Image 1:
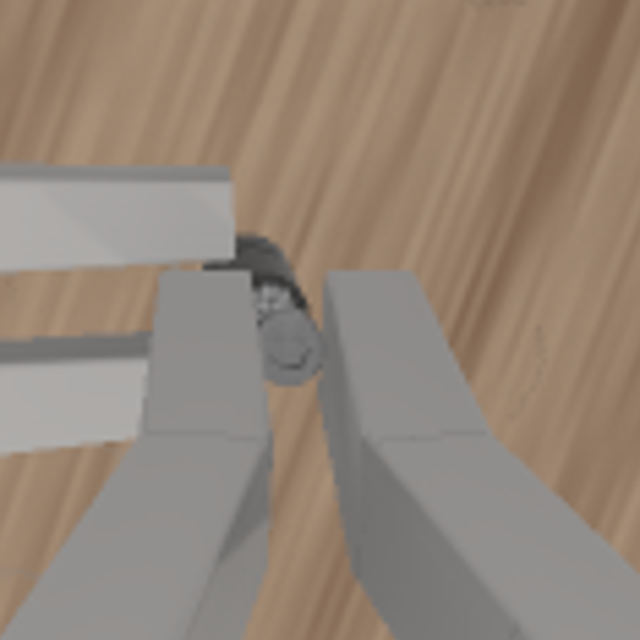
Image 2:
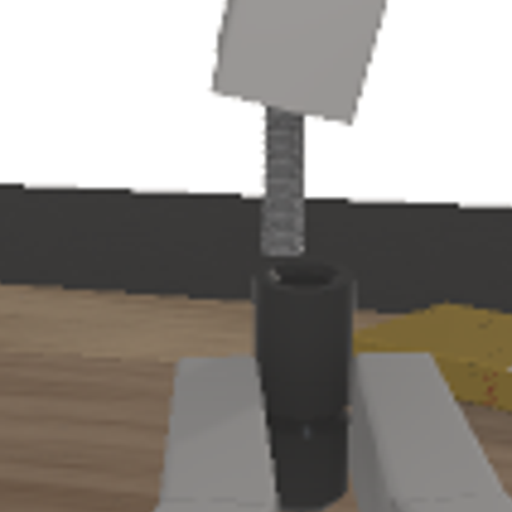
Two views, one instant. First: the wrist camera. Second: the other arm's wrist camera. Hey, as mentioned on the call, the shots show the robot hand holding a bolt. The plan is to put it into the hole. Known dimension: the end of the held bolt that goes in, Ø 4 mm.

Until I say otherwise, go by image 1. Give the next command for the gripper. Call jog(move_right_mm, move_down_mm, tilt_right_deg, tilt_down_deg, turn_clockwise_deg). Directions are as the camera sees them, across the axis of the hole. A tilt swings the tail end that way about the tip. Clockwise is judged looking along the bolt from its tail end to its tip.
jog(-0.8, 2.1, 0, 0, 0)
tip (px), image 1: (270, 304)
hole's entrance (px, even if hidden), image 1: (260, 321)
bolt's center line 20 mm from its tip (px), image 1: (288, 351)
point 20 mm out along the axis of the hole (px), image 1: (276, 369)
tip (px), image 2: (282, 250)
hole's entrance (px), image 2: (304, 274)
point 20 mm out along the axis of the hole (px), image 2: (308, 63)
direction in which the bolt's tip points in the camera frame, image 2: [0.02, 0.91, 0.42]
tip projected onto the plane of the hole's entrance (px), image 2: (282, 271)
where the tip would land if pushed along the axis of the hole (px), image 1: (269, 299)
